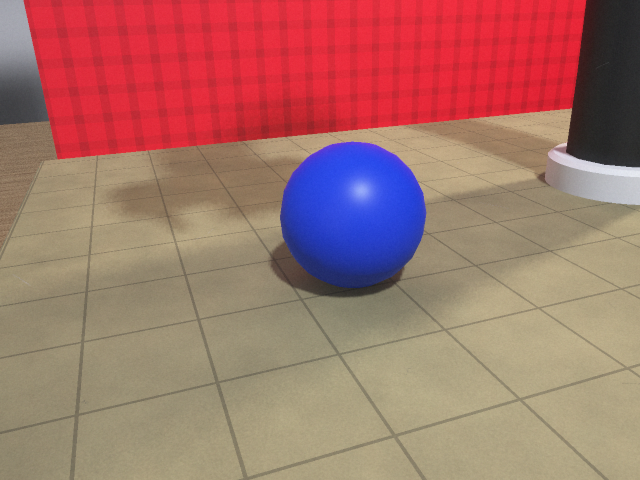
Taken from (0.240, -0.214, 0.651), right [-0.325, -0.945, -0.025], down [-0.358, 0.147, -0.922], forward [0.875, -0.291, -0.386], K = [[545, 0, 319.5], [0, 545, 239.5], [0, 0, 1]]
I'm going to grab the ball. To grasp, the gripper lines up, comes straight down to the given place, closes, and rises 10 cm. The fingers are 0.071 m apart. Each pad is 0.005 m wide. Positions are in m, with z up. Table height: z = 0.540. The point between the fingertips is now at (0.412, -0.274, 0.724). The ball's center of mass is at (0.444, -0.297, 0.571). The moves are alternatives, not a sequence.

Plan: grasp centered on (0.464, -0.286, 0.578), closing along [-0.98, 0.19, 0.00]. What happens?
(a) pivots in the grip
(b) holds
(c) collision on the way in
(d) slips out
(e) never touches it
c

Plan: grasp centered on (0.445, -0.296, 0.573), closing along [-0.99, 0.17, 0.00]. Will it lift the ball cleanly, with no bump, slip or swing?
Yes

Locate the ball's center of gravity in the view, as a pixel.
(352, 215)
